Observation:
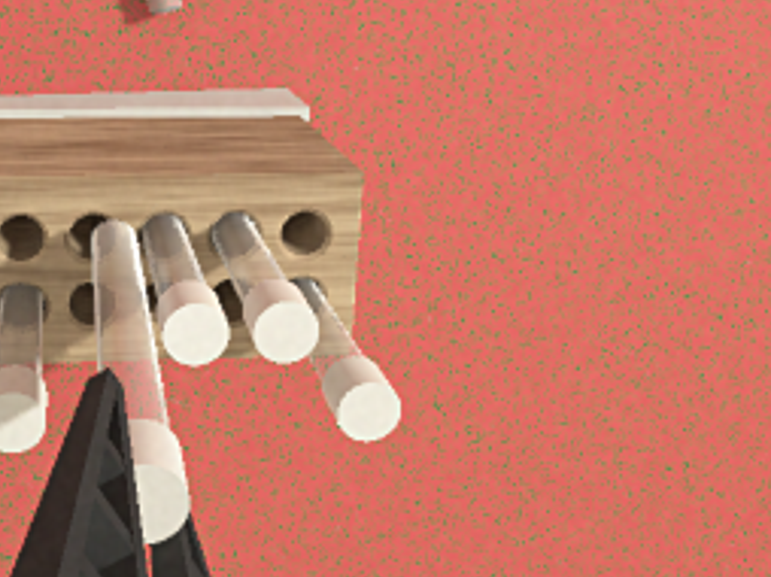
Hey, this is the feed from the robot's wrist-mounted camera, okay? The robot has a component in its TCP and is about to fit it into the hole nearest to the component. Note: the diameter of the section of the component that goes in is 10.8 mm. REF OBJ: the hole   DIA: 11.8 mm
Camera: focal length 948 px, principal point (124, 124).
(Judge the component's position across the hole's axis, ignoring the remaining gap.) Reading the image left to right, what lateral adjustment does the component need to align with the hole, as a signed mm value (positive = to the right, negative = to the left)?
-5.0 mm
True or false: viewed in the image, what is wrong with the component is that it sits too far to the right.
True
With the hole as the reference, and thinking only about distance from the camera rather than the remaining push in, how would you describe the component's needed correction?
Further from the camera
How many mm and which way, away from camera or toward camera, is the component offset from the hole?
2.1 mm toward the camera.
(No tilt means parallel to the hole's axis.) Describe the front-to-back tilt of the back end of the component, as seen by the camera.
Leaning away from the camera
